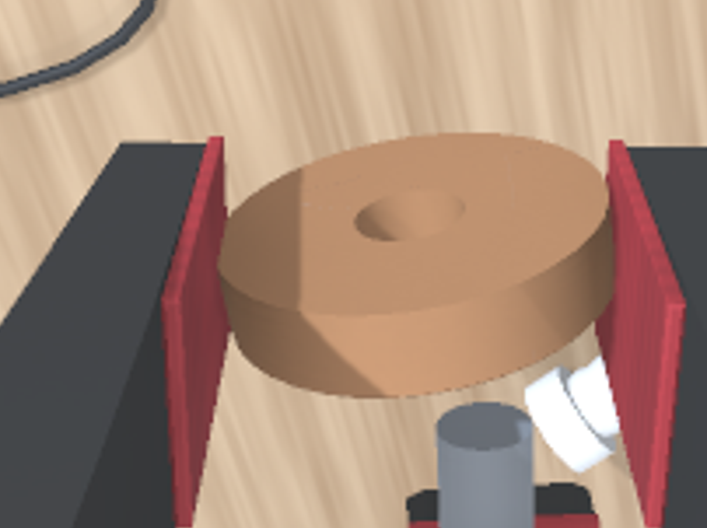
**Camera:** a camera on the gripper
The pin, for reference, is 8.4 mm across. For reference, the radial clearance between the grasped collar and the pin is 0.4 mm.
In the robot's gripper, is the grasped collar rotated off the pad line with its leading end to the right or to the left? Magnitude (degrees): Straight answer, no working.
Right, 10°

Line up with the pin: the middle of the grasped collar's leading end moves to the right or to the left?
Right

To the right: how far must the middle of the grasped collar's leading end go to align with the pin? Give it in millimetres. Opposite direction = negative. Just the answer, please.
4.8

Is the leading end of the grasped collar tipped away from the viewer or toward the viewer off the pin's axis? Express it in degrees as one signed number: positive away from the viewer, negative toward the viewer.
4

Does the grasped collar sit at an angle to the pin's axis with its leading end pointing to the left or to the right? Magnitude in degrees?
Right, 6°

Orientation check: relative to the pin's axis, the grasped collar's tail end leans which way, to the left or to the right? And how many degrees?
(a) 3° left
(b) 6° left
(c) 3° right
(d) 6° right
b
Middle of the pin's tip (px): (484, 425)
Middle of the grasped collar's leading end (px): (422, 293)
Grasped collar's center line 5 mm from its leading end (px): (413, 240)
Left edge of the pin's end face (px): (435, 427)
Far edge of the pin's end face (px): (482, 401)
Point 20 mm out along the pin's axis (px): (478, 210)
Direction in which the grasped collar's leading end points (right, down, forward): [0.15, 0.86, 0.48]
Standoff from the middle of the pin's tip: 12.3 mm
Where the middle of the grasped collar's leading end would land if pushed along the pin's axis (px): (428, 422)
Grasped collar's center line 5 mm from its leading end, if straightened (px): (420, 238)
